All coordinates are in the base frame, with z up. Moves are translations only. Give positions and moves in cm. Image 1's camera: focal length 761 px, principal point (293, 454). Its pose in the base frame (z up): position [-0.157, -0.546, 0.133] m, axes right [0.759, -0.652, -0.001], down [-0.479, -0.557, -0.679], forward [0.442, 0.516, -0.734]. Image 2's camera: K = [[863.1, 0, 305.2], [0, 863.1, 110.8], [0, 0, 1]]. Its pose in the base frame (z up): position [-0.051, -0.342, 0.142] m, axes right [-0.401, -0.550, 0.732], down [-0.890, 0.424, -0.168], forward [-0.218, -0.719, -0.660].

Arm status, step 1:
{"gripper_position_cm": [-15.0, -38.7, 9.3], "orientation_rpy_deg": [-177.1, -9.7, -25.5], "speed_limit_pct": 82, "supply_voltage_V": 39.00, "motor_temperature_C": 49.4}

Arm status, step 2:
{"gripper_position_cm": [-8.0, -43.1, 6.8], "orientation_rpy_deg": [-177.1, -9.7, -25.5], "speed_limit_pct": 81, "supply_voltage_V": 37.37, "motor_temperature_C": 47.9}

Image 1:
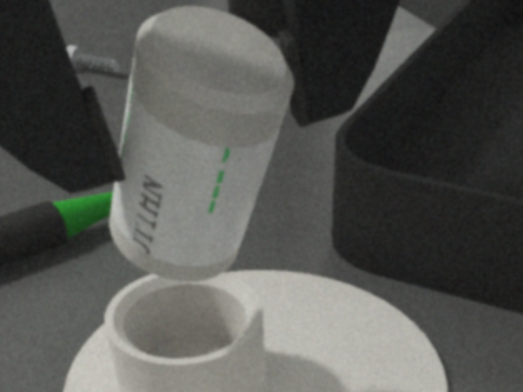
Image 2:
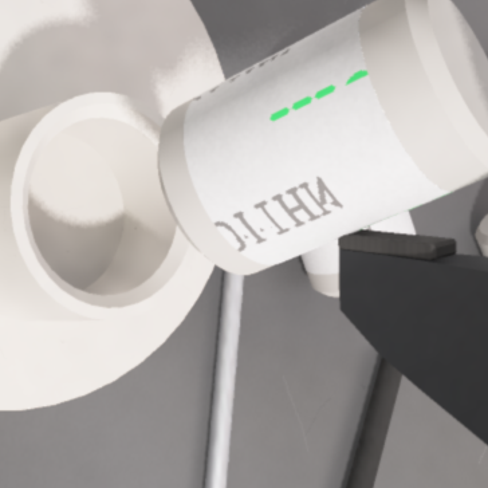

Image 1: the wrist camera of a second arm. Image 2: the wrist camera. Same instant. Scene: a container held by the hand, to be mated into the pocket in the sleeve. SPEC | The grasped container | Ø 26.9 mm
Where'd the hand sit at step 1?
[-15.0, -38.7, 9.3]

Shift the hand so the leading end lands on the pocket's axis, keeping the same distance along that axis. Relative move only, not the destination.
[0.1, 0.2, 0.0]

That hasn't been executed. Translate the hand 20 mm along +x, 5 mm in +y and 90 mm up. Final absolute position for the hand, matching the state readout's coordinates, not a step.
[-6.0, -42.6, 15.8]
